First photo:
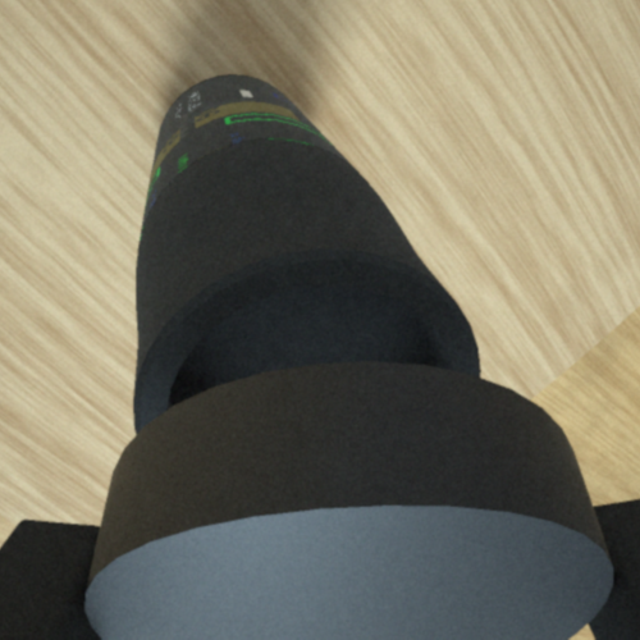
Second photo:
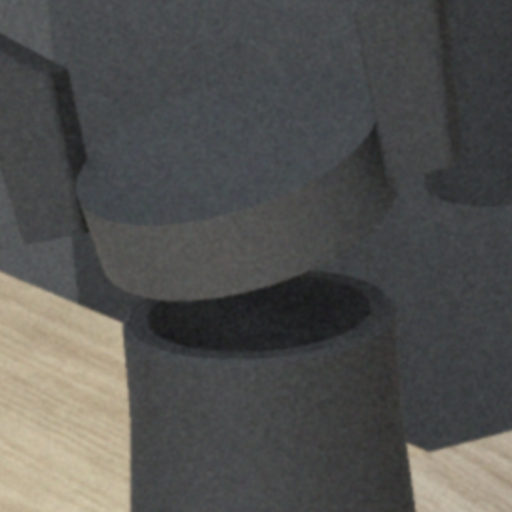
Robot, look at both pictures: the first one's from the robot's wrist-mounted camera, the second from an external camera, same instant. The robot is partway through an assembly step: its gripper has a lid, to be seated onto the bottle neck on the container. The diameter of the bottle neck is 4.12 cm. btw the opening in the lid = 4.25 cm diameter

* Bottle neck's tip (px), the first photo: (315, 418)
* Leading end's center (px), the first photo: (345, 523)
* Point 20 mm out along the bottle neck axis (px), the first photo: (358, 550)
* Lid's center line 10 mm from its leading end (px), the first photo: (350, 616)
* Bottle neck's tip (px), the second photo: (258, 311)
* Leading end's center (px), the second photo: (249, 219)
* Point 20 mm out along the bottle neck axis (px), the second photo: (250, 183)
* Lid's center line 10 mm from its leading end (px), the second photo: (230, 159)
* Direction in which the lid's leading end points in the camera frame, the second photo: [0.27, 0.83, 0.49]
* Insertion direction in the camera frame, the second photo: [0.06, 0.93, 0.37]
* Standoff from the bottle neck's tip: 15 mm
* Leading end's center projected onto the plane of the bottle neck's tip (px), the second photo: (256, 315)
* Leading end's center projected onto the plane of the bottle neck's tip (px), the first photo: (315, 430)
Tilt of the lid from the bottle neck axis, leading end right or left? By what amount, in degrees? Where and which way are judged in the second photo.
Right, 12°
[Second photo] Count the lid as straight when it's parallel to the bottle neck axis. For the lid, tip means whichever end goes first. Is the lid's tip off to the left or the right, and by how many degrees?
The right, 12°
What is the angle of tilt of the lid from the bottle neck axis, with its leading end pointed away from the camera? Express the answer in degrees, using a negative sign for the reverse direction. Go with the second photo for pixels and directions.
+9
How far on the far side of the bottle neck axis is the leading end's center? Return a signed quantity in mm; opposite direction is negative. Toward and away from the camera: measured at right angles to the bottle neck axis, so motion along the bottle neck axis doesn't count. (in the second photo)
-2
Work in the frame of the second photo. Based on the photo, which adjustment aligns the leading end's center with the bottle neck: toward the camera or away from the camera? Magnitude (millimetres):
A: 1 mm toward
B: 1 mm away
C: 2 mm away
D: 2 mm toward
C
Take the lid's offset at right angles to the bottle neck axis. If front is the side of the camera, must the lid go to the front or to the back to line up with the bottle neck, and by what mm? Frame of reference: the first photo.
To the front, 2 mm.
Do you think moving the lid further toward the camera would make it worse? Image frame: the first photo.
No
